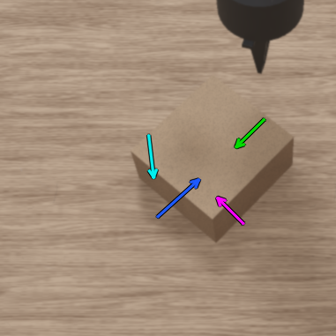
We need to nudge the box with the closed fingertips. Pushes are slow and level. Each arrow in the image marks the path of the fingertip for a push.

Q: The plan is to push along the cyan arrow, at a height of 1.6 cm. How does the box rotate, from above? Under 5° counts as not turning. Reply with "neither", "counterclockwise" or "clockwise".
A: counterclockwise
